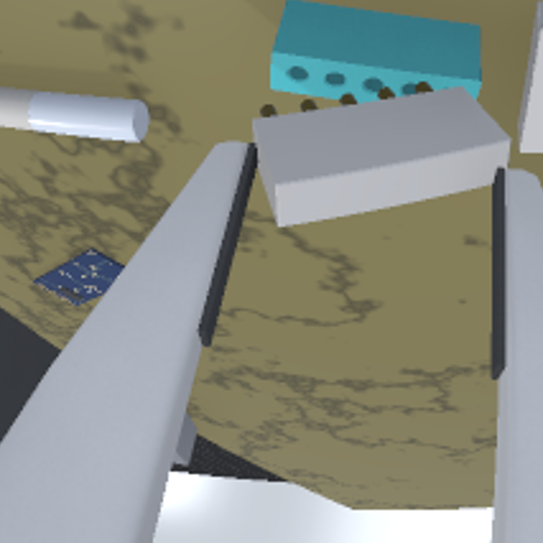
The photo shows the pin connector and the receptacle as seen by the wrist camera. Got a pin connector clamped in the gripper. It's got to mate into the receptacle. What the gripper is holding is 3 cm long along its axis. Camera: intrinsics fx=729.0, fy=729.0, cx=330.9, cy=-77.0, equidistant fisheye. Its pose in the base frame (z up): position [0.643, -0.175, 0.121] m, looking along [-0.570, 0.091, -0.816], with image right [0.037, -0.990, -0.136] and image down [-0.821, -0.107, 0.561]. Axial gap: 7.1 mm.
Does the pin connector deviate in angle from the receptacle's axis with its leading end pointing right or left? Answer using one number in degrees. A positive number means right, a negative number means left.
-22
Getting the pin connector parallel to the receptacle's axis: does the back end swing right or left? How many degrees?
Left, 22°
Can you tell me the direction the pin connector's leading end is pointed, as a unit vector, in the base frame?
[-0.32, 0.38, -0.87]
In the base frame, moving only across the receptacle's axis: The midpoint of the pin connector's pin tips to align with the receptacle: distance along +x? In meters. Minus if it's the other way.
-0.0028
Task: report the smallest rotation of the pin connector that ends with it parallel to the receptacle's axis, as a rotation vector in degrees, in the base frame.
[-23, -19, 0]
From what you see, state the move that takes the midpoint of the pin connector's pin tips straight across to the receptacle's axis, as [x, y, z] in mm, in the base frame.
[-2.8, -4.9, 0.0]
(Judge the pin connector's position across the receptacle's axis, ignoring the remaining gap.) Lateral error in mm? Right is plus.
-5.0 mm
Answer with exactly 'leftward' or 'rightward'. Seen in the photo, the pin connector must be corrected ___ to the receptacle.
rightward
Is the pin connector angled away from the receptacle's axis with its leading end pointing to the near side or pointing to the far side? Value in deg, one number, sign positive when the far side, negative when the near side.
21
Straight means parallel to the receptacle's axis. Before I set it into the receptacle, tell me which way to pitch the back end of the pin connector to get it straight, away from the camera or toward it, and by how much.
Away from the camera by 21°
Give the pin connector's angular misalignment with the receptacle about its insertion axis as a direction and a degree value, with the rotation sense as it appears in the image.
anticlockwise 4 deg
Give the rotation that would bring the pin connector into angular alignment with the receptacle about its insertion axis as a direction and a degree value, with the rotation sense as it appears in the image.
clockwise 4 deg
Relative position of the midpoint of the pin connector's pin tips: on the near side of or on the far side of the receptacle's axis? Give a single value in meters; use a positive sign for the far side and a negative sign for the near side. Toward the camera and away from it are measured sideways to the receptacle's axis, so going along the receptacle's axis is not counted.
-0.0026
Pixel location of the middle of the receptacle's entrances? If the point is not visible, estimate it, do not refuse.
[373, 86]
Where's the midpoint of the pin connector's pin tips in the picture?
[346, 99]
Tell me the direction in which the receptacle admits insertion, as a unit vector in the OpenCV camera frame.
[0.14, -0.56, 0.82]
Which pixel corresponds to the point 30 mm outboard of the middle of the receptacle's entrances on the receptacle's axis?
[357, 205]
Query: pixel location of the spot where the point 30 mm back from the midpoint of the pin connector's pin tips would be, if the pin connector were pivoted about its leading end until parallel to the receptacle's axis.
[325, 226]
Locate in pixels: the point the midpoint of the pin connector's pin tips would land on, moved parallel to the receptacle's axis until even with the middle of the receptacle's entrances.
[351, 74]
